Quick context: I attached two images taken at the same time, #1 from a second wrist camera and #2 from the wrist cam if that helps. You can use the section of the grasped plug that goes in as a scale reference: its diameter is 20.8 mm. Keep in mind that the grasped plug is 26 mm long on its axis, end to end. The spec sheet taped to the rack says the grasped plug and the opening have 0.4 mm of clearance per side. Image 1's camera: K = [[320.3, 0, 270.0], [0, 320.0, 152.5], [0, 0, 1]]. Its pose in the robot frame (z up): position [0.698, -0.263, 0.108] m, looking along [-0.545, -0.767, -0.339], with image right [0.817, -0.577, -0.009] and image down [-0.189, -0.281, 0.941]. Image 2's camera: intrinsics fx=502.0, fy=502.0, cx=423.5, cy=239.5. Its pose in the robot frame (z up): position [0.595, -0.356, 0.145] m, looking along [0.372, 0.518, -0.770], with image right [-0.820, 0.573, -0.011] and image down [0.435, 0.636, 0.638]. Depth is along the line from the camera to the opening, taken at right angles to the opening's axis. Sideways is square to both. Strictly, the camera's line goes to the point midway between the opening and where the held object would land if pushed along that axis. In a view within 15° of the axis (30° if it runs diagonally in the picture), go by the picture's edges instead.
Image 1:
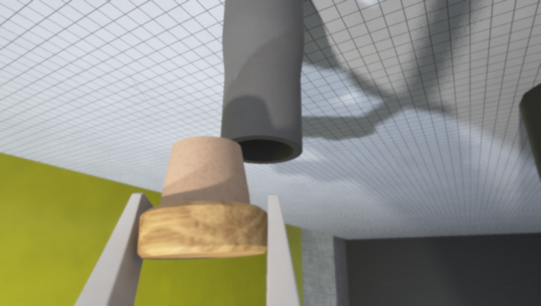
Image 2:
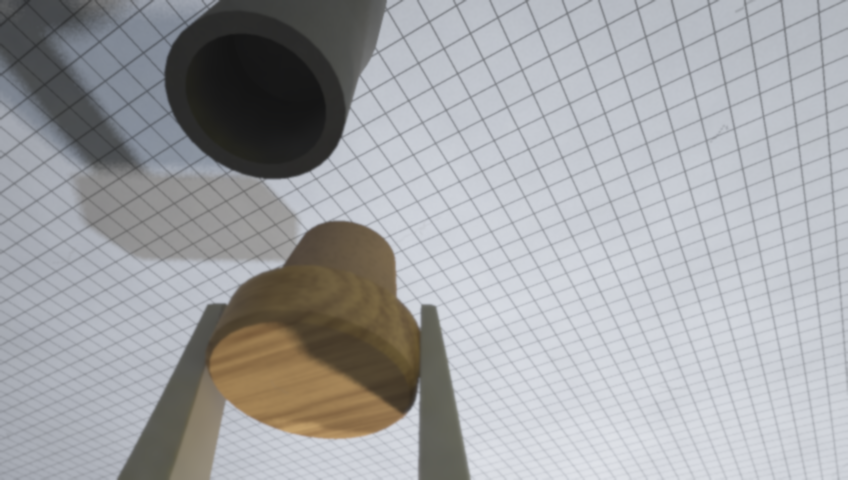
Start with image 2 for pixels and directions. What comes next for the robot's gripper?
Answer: Tilt the grasped plug's tail end 3° right, pivoting on its leading end. Shift the grasped plug 22 mm left and 17 mm to the near side. Then guide it straight in.
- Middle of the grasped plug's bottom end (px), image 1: [207, 149]
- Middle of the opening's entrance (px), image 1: [261, 151]
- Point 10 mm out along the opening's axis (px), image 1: [260, 180]
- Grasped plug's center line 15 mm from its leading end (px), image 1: [206, 207]
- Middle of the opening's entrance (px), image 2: [257, 104]
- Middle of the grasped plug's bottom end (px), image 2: [347, 259]
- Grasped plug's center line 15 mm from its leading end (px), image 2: [328, 325]
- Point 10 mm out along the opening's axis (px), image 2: [238, 134]
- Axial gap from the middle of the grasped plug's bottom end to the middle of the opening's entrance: 9 mm
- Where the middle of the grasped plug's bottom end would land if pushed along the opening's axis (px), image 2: [352, 228]
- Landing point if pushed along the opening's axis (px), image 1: [209, 119]

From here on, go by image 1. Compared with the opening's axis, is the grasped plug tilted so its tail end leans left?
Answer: No

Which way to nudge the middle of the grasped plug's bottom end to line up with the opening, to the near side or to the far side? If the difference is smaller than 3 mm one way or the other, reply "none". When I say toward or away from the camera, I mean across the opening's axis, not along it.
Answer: Far side
